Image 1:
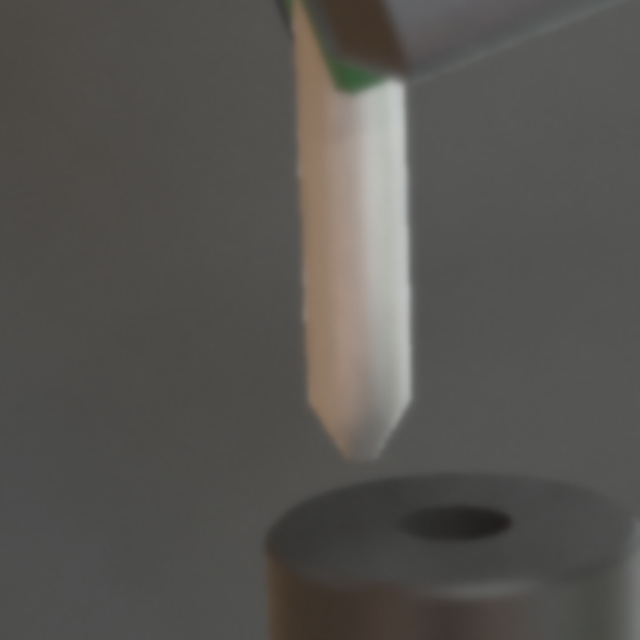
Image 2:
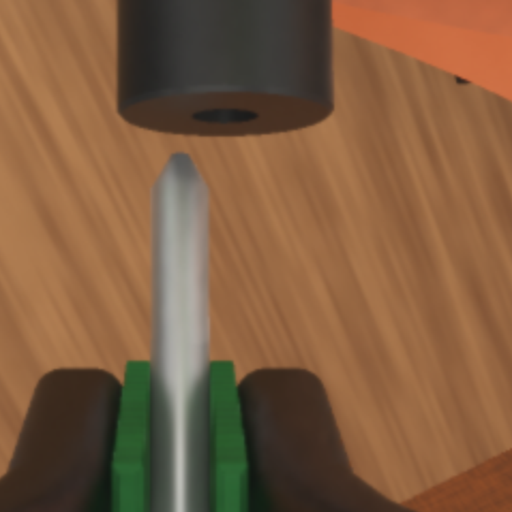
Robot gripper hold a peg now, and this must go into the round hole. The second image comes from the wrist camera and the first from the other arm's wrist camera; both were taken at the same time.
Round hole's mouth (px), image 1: x=455, y=522
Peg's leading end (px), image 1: x=361, y=457
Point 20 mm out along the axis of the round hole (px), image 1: x=447, y=61
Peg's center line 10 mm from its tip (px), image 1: x=354, y=238
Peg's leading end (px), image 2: x=179, y=154
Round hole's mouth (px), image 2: x=225, y=116
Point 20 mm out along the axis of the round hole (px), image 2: x=226, y=378
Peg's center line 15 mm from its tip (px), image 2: x=179, y=343
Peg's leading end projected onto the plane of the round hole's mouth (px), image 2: x=179, y=125
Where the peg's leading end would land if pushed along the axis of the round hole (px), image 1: x=363, y=506

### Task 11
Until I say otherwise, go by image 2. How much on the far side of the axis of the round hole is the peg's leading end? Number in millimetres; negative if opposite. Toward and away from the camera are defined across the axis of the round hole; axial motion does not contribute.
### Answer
+4

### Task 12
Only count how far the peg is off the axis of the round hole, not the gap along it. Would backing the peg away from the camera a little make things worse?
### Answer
Yes

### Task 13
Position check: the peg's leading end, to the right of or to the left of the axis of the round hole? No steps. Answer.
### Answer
Left

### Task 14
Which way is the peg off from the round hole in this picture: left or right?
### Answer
left

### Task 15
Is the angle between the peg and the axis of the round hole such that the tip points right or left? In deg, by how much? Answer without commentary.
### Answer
0 degrees

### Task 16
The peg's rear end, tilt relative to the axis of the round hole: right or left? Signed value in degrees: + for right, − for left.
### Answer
0

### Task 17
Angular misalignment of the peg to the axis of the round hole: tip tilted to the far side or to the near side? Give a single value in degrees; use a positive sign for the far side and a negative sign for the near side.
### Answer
0
